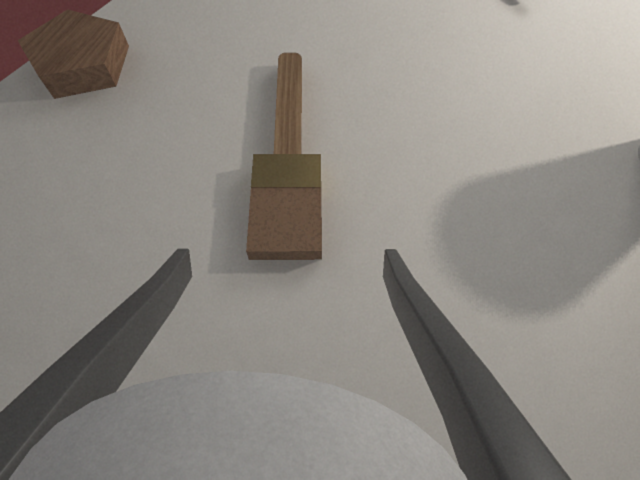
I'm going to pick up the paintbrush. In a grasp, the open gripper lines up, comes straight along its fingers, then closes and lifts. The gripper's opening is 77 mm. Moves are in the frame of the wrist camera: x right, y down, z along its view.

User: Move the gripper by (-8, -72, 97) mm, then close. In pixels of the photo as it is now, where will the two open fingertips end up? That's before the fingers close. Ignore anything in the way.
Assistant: (223, 139) and (347, 140)

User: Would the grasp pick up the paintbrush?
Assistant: No

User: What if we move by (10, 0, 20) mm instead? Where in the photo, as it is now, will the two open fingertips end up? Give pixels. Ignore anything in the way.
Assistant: (227, 260) and (400, 261)

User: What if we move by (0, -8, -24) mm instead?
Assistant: (170, 244) and (393, 244)

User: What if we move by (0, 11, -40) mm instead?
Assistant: (151, 306) and (402, 306)

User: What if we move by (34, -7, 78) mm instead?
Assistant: (290, 244) and (423, 245)

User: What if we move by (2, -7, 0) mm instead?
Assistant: (194, 244) and (387, 245)

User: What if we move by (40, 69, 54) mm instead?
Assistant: (298, 389) and (444, 389)

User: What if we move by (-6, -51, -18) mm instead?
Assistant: (158, 123) and (373, 125)
